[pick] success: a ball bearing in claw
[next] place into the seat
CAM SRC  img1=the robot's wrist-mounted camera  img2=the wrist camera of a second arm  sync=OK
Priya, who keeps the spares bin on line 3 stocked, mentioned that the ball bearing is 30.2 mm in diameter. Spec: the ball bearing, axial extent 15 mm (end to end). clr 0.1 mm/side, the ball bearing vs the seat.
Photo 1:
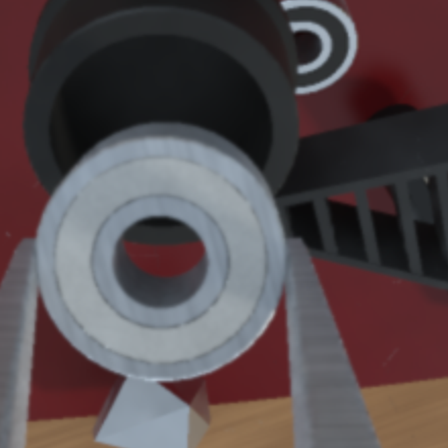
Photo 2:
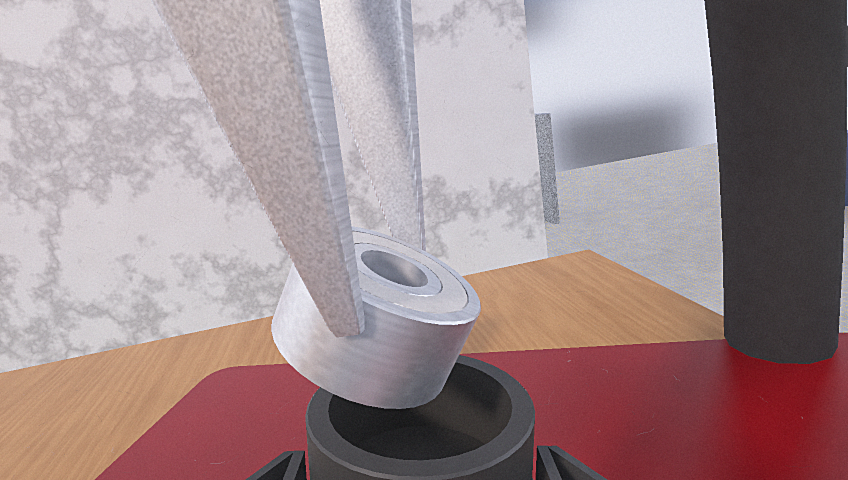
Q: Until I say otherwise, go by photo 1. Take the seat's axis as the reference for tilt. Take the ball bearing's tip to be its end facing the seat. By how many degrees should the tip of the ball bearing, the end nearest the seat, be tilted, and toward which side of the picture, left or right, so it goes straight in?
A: 2.4° to the left
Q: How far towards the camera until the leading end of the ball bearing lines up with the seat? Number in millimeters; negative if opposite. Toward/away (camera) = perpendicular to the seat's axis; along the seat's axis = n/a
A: +10
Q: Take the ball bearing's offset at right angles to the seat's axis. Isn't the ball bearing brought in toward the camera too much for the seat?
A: No
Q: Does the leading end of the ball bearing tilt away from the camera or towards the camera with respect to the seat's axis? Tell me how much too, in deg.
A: 23.7° away
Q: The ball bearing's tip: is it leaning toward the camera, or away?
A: away
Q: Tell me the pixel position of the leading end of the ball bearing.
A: [165, 235]
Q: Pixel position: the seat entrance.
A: [160, 135]
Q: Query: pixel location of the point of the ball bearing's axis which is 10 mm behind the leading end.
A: [162, 252]
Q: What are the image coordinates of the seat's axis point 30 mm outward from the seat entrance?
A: [155, 273]
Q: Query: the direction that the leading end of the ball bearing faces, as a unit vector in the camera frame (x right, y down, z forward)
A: [0.03, -0.17, 0.99]
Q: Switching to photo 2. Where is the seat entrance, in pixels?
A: [420, 400]
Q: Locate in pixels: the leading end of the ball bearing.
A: [361, 344]
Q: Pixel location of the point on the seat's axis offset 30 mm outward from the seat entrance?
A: [417, 225]
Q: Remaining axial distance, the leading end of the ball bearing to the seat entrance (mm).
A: 9 mm
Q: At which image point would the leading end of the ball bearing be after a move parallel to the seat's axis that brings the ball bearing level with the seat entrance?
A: [364, 395]
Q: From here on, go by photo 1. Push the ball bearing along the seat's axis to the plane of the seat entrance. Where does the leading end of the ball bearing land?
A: [166, 195]
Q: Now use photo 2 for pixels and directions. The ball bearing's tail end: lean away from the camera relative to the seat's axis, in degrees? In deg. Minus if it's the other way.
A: -6.5
